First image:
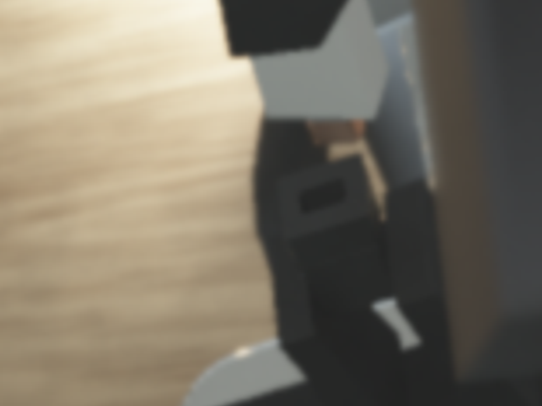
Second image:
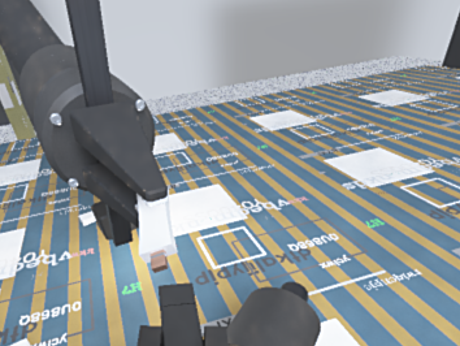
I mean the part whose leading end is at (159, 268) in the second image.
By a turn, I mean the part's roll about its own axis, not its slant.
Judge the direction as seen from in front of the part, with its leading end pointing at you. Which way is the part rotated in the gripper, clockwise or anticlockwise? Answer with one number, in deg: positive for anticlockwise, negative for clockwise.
22
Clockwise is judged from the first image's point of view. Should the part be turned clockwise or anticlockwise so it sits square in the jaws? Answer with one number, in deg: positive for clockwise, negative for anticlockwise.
-22
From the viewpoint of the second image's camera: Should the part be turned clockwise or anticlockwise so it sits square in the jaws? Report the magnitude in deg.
Clockwise, 22 degrees
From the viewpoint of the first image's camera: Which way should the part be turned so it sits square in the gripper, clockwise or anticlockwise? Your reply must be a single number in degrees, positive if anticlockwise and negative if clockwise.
22
